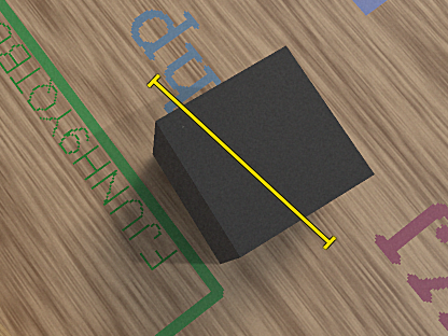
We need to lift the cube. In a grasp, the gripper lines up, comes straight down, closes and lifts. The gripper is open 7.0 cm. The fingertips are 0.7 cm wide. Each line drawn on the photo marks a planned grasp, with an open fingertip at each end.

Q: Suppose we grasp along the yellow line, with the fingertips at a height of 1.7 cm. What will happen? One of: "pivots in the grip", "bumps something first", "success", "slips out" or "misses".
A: success
